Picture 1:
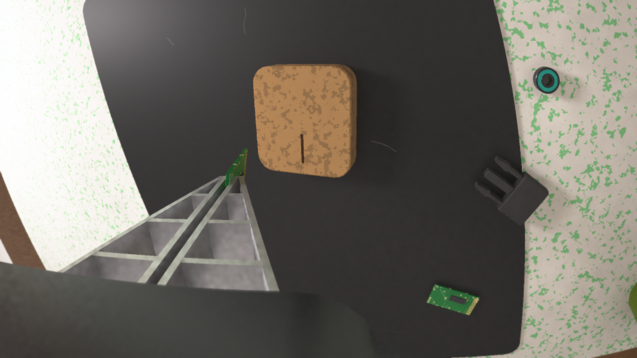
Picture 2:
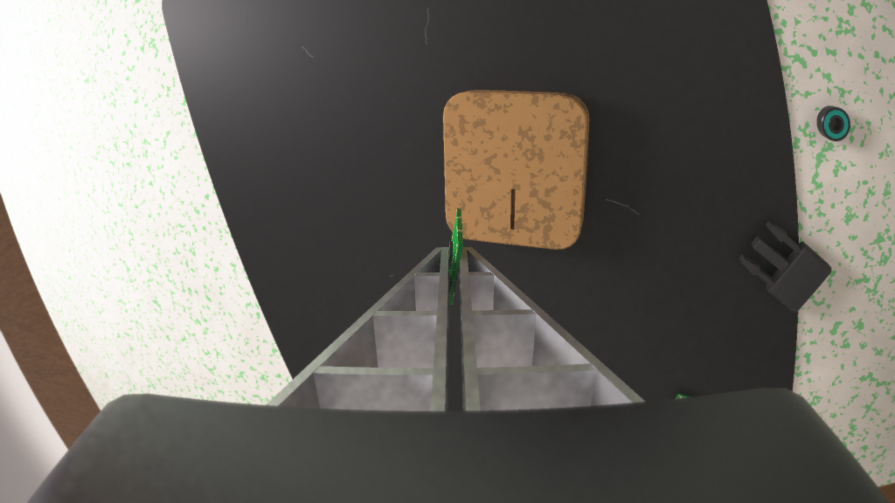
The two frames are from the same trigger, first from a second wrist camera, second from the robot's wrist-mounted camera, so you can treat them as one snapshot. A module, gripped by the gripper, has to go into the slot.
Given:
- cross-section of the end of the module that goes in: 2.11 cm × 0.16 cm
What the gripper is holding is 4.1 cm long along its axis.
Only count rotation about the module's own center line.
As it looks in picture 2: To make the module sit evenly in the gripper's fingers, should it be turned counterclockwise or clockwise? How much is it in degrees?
counterclockwise, 10 degrees
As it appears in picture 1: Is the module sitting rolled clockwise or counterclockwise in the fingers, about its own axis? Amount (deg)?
clockwise, 10 degrees
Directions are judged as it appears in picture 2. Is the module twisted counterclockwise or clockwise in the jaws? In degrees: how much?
clockwise, 10 degrees
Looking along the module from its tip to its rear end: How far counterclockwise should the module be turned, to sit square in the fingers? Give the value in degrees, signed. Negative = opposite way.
-10
